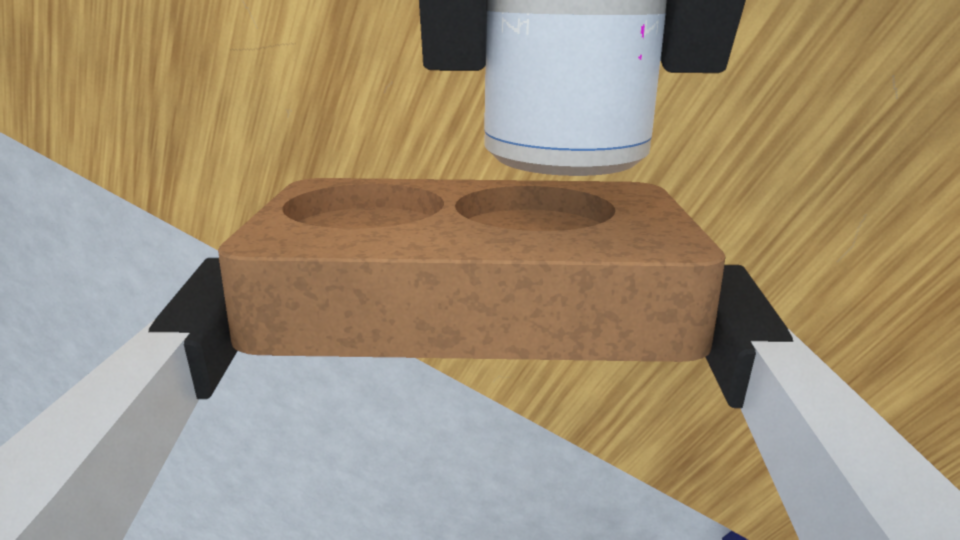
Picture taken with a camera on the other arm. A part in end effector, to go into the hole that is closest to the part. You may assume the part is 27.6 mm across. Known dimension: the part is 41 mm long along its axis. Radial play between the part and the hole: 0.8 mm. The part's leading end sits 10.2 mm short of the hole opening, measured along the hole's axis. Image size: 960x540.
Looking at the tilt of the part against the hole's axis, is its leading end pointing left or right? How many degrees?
0.3 degrees left

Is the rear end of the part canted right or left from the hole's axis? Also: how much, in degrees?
0.3 degrees right

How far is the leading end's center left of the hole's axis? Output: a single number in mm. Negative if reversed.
-5.0

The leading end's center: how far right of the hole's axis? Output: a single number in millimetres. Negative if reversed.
5.0

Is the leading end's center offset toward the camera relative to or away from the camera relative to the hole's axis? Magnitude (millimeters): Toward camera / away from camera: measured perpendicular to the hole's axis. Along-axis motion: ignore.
5.1 mm toward

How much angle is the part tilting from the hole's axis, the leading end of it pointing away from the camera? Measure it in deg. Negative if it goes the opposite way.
1.3
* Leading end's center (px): [565, 157]
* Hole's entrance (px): [534, 206]
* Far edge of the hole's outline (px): [536, 186]
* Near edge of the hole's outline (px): [531, 230]
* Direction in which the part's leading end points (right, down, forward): [-0.01, 0.92, 0.39]
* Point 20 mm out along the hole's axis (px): [539, 94]
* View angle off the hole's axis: 73.9 degrees
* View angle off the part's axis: 76.7 degrees
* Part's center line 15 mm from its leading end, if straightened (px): [570, 66]
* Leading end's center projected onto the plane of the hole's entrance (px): [562, 215]
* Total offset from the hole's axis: 7.2 mm
